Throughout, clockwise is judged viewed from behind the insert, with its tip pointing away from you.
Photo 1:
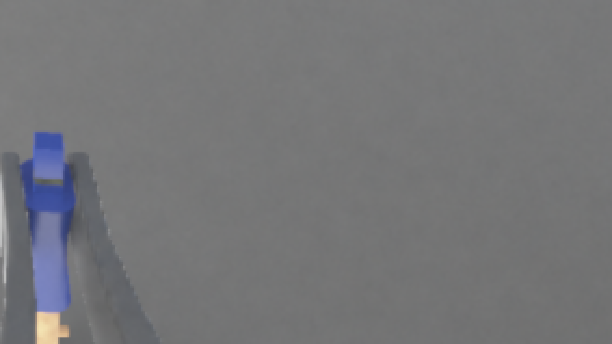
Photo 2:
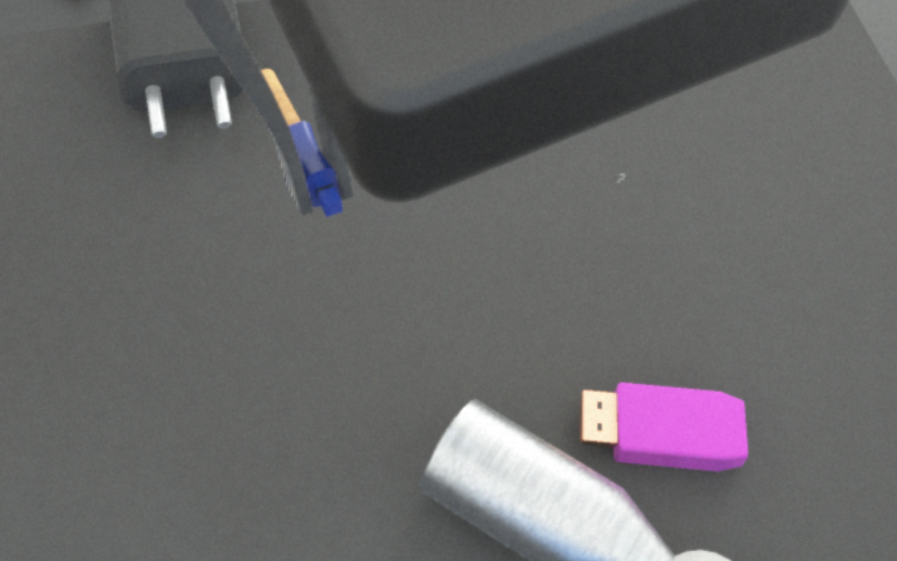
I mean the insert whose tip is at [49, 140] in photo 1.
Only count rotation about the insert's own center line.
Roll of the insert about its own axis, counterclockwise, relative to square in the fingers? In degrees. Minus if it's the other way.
4
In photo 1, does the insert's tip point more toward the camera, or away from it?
Toward
